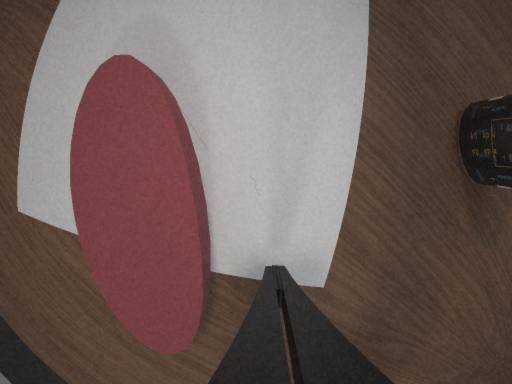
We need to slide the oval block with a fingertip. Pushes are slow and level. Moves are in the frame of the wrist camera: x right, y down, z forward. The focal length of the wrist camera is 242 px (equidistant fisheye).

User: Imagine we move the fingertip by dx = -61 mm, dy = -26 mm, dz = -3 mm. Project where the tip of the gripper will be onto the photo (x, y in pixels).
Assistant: (165, 228)

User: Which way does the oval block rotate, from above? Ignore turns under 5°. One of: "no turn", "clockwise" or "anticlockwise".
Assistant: no turn

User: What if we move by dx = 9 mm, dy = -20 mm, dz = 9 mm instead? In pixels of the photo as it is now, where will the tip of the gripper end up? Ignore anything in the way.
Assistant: (289, 235)

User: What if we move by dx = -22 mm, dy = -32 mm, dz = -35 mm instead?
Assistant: (228, 226)
